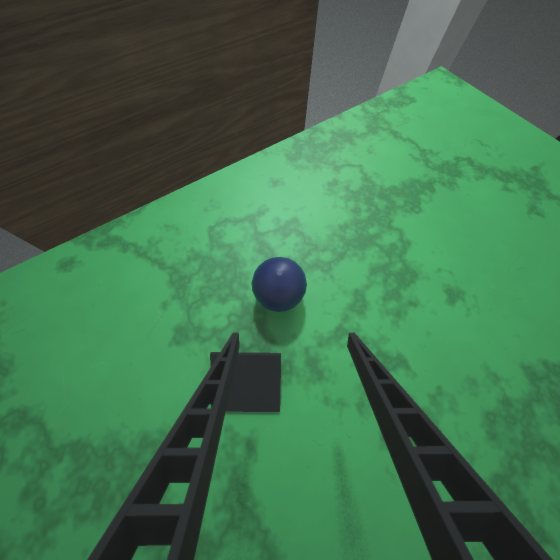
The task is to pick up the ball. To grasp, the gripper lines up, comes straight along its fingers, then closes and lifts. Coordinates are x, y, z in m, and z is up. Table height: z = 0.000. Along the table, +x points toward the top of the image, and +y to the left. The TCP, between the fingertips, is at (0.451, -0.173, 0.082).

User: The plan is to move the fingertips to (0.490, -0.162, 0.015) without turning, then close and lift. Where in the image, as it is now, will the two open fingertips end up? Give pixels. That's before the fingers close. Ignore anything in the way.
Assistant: (240, 306) and (311, 307)

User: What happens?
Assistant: A finger catches its edge, and pushes it aside.

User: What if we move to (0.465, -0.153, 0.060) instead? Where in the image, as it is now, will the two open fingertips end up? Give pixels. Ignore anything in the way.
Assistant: (217, 324) and (309, 324)

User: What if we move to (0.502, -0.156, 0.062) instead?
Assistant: (224, 273) and (310, 273)

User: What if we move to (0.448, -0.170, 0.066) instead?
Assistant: (238, 348) and (337, 348)

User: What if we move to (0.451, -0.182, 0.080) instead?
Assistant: (255, 339) and (363, 339)

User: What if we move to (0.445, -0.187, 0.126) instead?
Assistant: (257, 338) and (413, 338)

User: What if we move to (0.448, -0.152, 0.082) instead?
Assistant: (202, 345) and (313, 345)

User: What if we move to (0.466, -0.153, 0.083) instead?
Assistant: (207, 314) and (313, 314)
